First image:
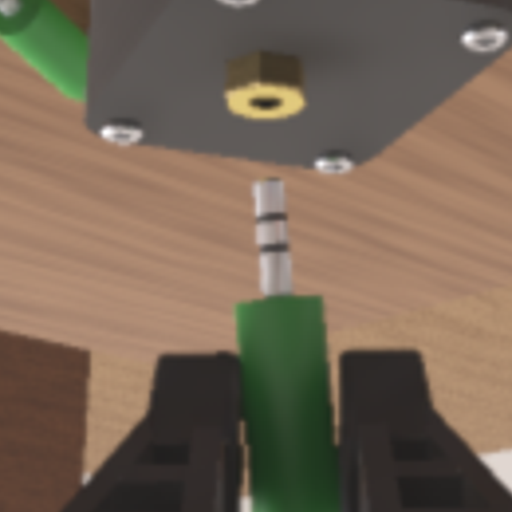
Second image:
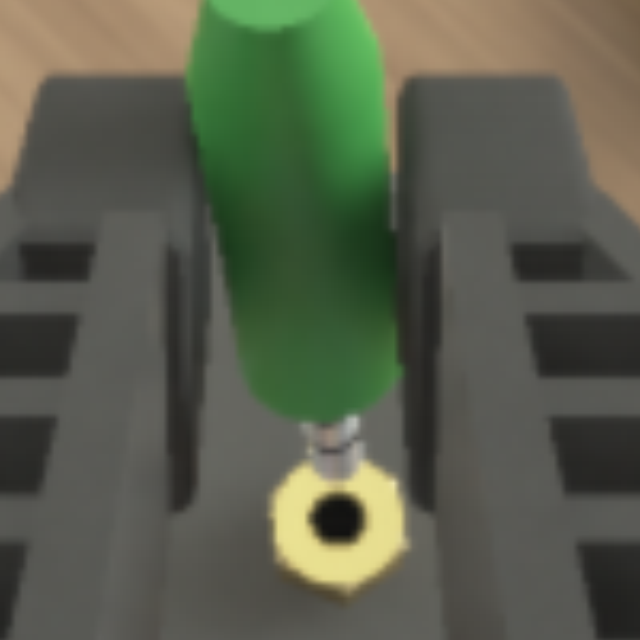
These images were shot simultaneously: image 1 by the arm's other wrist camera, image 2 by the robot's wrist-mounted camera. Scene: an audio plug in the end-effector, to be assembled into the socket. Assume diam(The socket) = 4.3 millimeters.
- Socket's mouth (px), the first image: (265, 102)
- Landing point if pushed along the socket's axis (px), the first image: (267, 106)
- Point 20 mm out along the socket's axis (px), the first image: (266, 263)
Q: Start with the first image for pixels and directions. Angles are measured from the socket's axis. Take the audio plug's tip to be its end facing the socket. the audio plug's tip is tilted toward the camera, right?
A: yes
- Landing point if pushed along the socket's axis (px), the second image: (334, 503)
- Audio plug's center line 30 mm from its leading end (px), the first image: (291, 445)
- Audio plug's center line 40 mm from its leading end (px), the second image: (286, 85)
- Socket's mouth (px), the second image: (338, 519)
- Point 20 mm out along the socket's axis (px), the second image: (342, 432)
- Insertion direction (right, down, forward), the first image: [-0.02, -0.87, 0.49]
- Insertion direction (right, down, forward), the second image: [0.00, 0.44, 0.90]
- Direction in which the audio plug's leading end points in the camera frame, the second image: [0.08, 0.63, 0.78]
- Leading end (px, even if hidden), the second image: (336, 464)
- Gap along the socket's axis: 9.4 mm
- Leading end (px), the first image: (268, 179)
